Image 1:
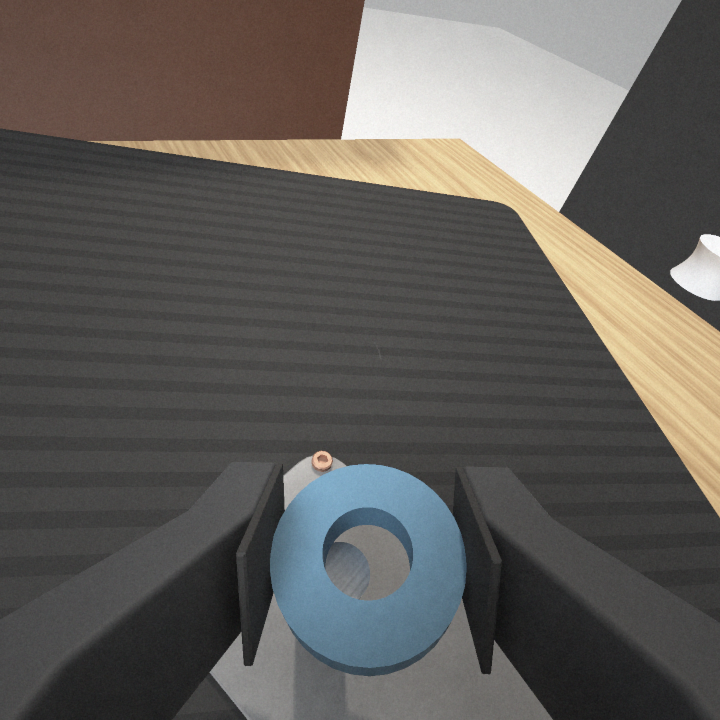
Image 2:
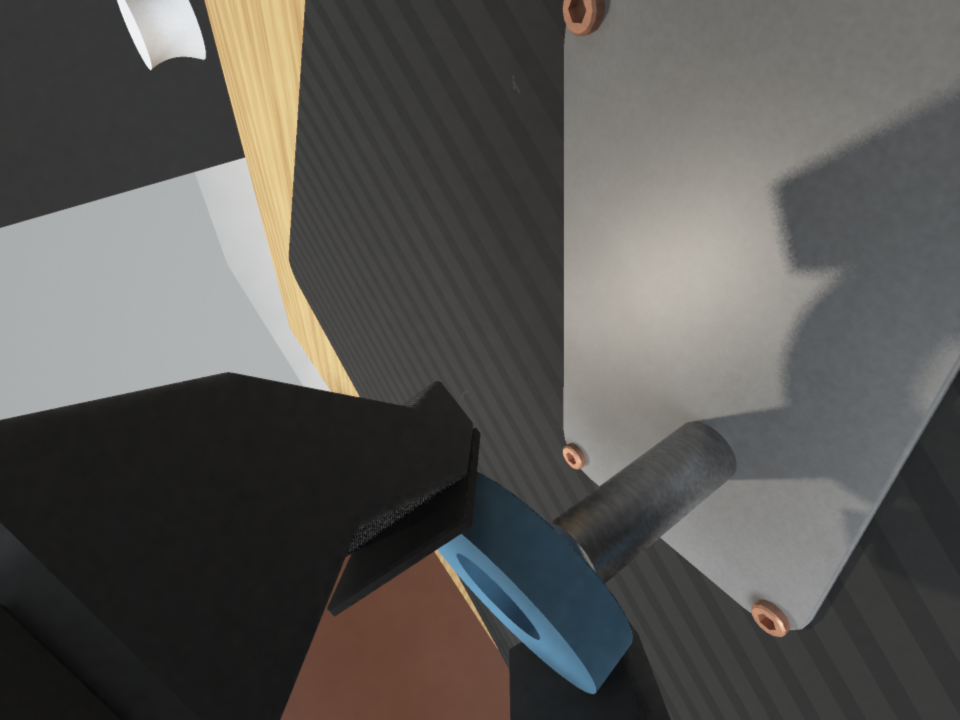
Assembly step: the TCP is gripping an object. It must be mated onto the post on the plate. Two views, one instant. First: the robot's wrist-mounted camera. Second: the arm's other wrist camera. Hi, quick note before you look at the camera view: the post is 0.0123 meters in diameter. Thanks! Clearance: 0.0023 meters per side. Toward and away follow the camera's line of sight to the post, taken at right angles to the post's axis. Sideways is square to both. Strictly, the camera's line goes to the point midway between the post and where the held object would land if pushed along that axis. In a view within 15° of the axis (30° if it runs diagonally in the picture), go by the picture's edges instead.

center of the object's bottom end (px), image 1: [367, 566]
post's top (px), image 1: [341, 571]
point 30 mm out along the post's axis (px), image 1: [374, 510]
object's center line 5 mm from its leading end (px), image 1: [367, 557]
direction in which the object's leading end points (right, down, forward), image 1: [0.01, 0.68, 0.73]
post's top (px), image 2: [570, 557]
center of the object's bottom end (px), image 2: [533, 553]
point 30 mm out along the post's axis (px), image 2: [410, 682]
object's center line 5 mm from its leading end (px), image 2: [512, 578]
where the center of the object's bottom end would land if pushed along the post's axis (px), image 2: [559, 533]
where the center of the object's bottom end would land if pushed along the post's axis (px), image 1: [361, 575]
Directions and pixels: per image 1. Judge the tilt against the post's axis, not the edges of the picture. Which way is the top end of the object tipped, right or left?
It's tipped left.
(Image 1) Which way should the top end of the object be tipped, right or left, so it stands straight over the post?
It should be tipped right.
